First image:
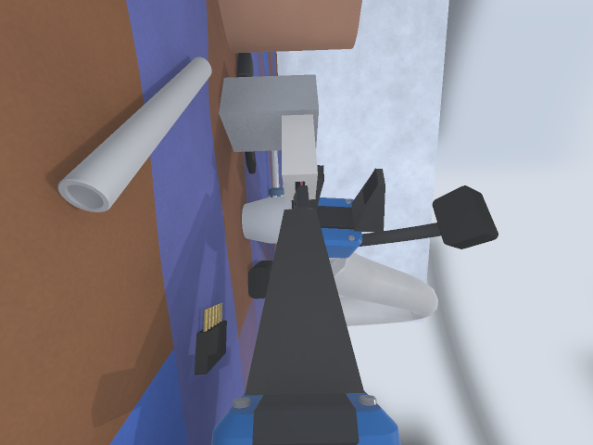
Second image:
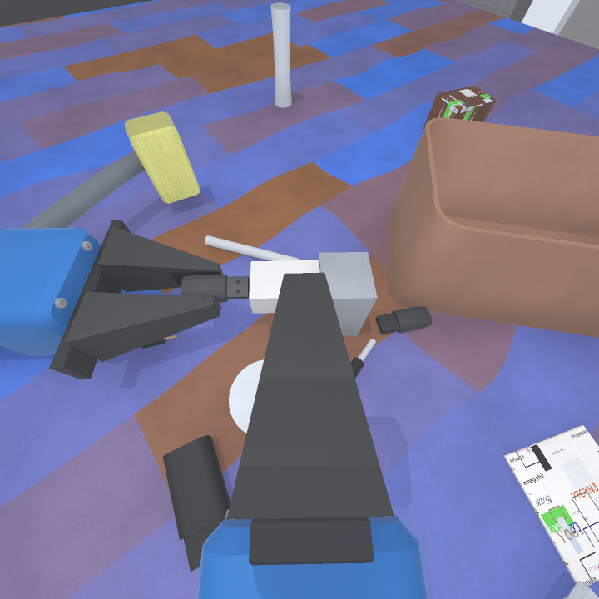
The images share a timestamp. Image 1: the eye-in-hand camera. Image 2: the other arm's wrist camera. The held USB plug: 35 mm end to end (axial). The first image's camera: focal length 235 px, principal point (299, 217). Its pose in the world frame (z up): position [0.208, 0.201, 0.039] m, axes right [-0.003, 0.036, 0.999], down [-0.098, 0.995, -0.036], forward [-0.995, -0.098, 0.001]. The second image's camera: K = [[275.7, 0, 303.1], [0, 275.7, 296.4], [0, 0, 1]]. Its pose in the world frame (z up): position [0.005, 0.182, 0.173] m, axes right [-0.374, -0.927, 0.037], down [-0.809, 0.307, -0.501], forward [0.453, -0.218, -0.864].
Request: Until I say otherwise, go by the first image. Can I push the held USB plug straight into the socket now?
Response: Not yet. Roll the held USB plug 16 degrees counterclockwise, as seen from its tail end. Then guide it straight in.

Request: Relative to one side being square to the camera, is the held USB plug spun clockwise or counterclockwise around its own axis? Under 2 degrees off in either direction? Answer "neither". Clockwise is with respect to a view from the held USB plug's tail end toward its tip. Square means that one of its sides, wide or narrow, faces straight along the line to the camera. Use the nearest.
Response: clockwise

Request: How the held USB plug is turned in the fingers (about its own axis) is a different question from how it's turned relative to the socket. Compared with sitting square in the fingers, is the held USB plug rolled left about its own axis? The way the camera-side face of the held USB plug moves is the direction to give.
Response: no
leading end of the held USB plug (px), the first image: (300, 191)
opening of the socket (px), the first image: (300, 188)
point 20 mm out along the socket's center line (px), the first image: (301, 224)
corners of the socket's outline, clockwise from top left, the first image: (294, 181), (305, 181), (304, 194), (295, 194)
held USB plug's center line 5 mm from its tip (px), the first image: (300, 200)
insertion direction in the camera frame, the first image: [-0.03, -0.91, 0.42]
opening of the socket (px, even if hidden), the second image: (252, 287)
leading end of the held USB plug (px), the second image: (248, 287)
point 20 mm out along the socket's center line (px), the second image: (215, 288)
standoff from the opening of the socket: 1.7 mm
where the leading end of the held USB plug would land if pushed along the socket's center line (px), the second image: (252, 287)
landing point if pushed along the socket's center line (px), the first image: (300, 188)

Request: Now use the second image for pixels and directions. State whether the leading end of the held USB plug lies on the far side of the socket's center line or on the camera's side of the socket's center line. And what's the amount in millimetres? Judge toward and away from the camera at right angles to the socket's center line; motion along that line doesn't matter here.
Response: 0.0 mm
